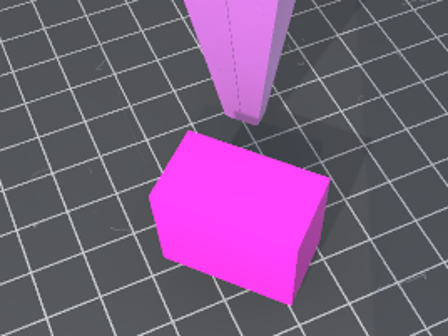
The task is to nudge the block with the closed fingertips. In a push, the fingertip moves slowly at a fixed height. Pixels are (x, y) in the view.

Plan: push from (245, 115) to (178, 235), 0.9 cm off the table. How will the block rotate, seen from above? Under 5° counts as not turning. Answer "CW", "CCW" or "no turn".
CCW
